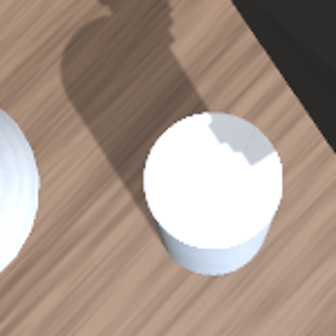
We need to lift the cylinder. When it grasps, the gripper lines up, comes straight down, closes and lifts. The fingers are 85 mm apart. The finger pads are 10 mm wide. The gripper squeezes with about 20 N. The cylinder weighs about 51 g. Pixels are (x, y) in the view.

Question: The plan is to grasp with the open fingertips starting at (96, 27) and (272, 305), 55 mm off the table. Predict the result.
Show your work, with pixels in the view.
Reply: Way in: clear.
The fingers overlap it by 6 mm from their tips.
Width at the pads: 35 mm
Once gripped, the pads press on it head-on.
Weight: about 51 g
Center of mass: (212, 202), 4 mm horizontally from the middle of where it's gripped
The pads can hold that.
Answer: It's held firmly, and lifts cleanly.
